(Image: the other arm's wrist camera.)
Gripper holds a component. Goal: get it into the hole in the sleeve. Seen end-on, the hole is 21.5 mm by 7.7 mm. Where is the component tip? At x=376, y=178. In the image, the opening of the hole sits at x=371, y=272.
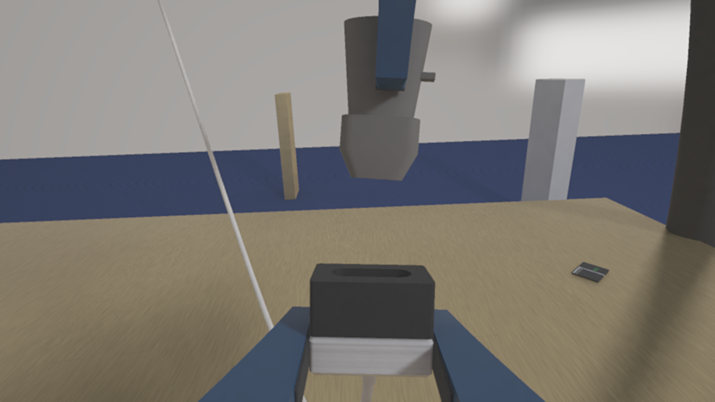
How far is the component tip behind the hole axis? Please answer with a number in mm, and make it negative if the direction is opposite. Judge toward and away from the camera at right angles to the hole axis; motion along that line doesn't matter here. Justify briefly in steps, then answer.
Tip at x=376, y=178, hole at x=371, y=272
Gap along the axis ≈ 25.0 mm
Pushed straight in, it lands at x=374, y=270
Its miss has a component of 1.9 px away from the viewer
Scale that way ≈ 1.04 px/mm
Offset = 1.9 / 1.04 = 1.8 mm
Answer: 1.8
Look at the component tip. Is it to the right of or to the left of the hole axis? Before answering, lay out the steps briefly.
Tip at x=376, y=178, hole at x=371, y=272
Gap along the axis ≈ 25.0 mm
Pushed straight in, it lands at x=374, y=270
Its miss has a component of 3.1 px to the right
Scale that way ≈ 3.72 px/mm
Offset = 3.1 / 3.72 = 0.8 mm
Answer: right
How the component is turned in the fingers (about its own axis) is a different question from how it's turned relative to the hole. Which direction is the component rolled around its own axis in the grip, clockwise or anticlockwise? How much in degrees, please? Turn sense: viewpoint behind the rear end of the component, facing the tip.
clockwise, 1 degree
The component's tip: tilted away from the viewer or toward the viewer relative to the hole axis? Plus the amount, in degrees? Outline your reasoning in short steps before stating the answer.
Tip at x=376, y=178
20 mm back along its center line: x=381, y=103
If it were straight, that would be at x=377, y=102
The difference has a component of 0.6 px away from the viewer
At about 0.67 px/mm, that's 0.6 / 0.67 = 0.9 mm
Its rear end leans asin(0.9 / 20) = 3° that way, so its tip points toward the viewer
Answer: toward, 3 degrees
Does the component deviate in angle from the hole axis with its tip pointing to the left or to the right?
left
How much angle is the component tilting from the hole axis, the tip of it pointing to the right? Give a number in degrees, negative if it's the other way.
-3
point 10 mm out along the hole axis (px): x=372, y=235
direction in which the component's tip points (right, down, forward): [-0.07, 1.00, 0.04]
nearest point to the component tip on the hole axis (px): x=373, y=179
